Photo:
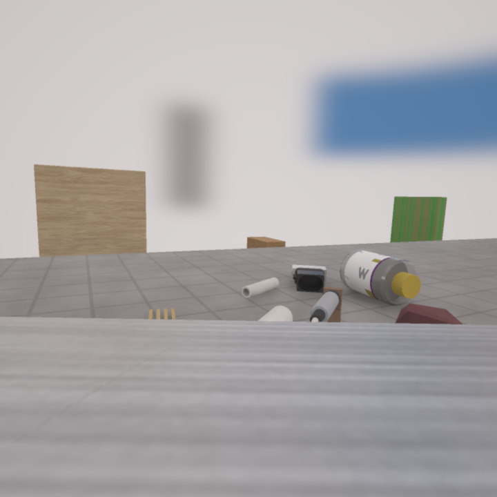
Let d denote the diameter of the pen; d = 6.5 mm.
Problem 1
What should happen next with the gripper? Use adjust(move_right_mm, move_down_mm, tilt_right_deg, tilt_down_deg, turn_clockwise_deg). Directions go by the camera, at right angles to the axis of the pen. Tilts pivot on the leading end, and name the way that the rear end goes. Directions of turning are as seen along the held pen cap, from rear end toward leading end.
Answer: adjust(11.9, 6.1, 0, 0, 0)
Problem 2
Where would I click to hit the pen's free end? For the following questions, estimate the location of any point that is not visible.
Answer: (312, 324)
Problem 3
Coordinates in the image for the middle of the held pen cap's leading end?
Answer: (281, 316)
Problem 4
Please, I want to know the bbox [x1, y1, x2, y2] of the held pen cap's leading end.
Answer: [270, 305, 292, 328]
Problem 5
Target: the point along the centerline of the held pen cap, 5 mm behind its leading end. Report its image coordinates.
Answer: (278, 320)
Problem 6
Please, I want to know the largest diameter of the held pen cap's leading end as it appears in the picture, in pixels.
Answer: 24
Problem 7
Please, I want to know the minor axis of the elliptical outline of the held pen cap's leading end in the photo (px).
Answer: 21
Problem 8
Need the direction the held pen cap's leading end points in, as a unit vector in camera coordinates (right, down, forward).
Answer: [0.41, -0.12, 0.90]
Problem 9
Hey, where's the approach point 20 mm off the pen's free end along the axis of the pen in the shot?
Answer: (301, 339)
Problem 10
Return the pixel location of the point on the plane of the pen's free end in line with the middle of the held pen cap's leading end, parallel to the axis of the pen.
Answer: (289, 309)
